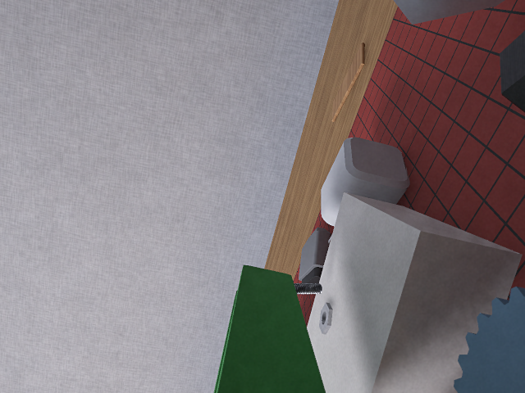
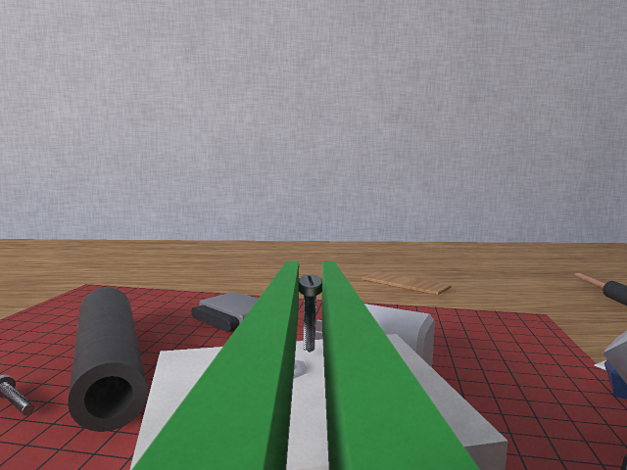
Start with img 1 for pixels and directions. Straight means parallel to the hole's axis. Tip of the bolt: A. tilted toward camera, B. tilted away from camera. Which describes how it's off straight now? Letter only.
B
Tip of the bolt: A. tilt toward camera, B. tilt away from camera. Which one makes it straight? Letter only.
A
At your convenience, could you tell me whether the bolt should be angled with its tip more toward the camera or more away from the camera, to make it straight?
Toward
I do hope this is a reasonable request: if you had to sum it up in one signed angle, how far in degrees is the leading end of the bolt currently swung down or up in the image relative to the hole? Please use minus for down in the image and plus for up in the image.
+10.4°
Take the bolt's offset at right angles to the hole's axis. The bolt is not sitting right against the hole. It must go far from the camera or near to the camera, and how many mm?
Near to the camera, by 4.5 mm.
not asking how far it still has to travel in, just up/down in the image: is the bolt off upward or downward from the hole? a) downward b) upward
b
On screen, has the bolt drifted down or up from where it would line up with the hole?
Up
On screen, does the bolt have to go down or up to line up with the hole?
Down
